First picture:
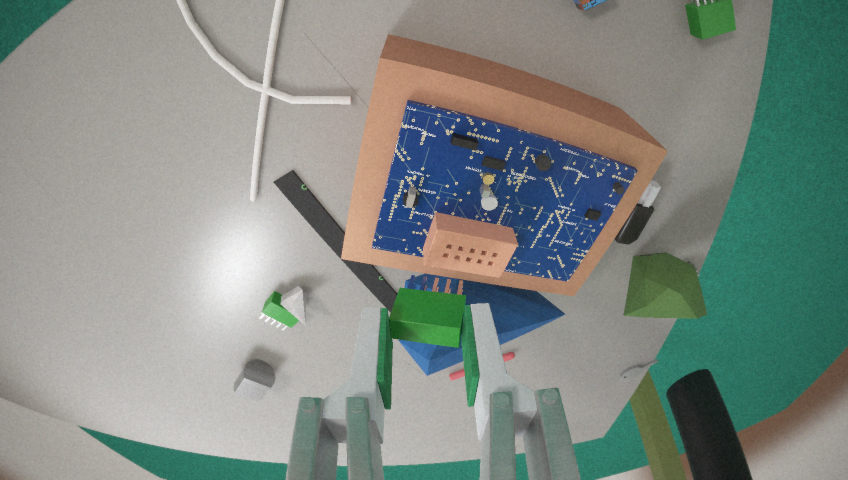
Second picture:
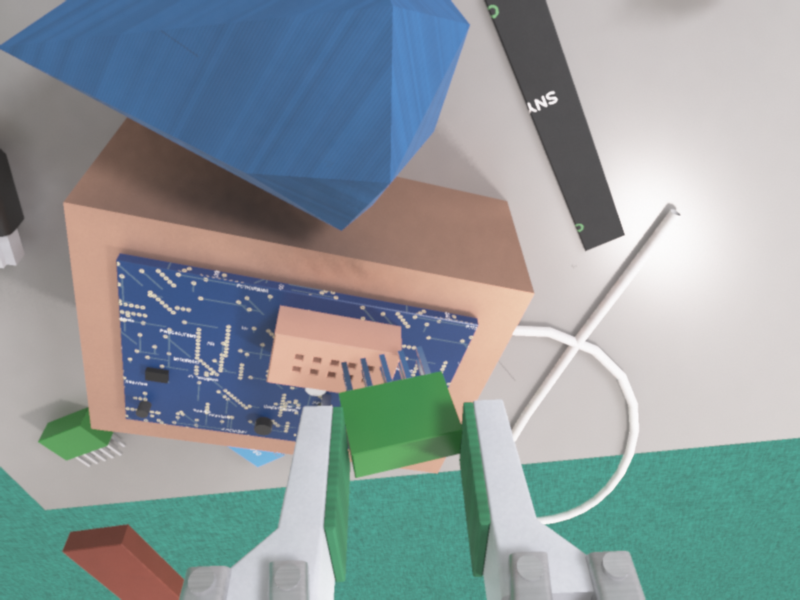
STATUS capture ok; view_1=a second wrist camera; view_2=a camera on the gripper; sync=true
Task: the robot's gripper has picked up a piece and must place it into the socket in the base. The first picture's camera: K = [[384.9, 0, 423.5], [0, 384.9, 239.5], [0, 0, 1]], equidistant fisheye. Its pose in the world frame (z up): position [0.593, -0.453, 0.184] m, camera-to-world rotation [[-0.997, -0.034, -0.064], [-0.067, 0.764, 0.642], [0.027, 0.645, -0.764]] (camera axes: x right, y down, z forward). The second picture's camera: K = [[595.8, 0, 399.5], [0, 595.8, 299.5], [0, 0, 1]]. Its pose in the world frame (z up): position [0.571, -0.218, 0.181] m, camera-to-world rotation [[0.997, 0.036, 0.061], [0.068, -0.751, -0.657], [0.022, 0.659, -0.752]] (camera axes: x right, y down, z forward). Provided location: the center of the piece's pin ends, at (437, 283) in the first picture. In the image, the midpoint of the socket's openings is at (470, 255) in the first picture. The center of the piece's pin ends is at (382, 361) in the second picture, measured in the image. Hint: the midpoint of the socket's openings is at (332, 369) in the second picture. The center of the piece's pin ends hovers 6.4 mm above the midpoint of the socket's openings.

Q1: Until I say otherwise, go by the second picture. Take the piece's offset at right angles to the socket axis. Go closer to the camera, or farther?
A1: Farther.
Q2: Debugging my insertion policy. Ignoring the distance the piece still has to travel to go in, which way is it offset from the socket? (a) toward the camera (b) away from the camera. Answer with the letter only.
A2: a
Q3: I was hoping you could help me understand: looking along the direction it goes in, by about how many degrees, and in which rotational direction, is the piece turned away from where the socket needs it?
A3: 16° counterclockwise
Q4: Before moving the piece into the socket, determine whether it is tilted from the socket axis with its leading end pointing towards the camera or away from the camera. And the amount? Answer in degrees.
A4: Towards, 4°
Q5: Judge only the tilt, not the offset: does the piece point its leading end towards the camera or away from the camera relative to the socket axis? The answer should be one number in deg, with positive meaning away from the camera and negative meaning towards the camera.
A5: -4
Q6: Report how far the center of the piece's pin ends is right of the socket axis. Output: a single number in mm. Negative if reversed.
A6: 13.5
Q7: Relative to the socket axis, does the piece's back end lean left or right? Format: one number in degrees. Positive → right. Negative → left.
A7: 13
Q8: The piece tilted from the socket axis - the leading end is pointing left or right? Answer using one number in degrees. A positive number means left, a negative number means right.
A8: 13
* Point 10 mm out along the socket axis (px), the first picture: (473, 272)
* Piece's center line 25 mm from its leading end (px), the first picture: (426, 327)
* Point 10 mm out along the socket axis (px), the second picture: (330, 396)
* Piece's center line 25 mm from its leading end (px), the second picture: (404, 441)
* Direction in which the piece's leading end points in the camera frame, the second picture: [-0.24, -0.70, 0.67]
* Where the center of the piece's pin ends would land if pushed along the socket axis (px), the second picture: (382, 344)
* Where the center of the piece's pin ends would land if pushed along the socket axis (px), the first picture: (436, 272)
